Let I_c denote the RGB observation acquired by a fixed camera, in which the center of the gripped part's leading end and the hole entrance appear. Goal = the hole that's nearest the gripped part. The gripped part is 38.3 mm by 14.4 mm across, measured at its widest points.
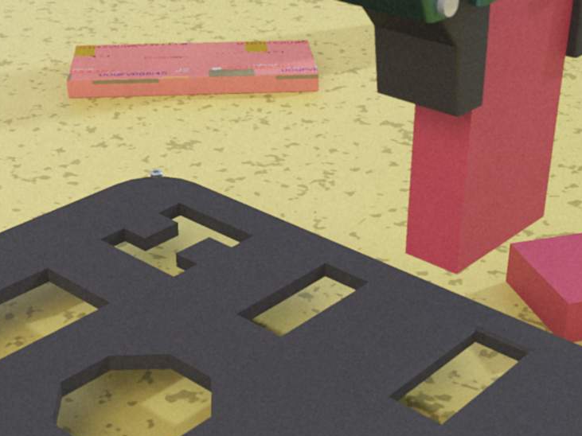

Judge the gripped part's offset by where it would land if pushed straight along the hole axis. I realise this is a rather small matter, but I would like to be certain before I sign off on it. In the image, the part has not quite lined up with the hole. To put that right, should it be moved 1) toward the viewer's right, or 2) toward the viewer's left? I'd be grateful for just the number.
2
